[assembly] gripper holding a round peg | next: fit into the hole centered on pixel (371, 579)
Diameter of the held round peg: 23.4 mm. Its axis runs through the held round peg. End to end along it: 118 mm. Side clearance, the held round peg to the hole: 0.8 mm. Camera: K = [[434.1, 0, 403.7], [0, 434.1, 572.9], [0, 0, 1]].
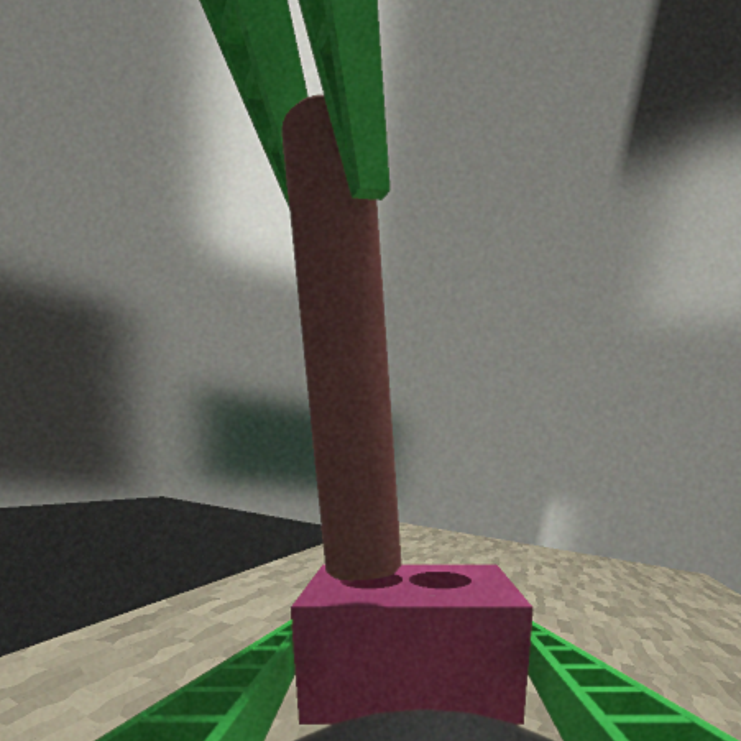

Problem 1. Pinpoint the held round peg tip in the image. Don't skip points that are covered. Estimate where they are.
[364, 573]
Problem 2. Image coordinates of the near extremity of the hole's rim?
[371, 588]
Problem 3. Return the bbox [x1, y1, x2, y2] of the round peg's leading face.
[333, 568, 395, 580]
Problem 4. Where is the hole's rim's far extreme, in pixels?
[371, 571]
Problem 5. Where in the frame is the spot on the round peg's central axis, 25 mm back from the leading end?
[357, 491]
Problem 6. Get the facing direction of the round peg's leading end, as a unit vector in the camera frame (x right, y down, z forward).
[0.07, 0.98, 0.18]
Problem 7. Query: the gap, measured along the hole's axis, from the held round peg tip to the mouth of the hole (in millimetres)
12
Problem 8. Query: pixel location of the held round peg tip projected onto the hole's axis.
[370, 549]
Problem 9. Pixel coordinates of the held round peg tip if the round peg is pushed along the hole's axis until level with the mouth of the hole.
[365, 611]
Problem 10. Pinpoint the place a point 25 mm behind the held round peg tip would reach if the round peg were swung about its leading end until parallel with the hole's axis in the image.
[362, 491]
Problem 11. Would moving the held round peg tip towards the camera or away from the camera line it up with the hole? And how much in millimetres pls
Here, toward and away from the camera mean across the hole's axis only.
Hard to tell from this view: probably between 32 mm away and 42 mm away. A closer look or another angle would help.
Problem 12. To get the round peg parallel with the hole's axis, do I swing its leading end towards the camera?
no
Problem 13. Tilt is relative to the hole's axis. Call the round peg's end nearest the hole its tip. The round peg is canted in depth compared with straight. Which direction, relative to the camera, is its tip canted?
Toward the camera
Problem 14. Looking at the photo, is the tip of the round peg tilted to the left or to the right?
To the right.
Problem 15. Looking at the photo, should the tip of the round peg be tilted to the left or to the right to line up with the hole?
To the left.
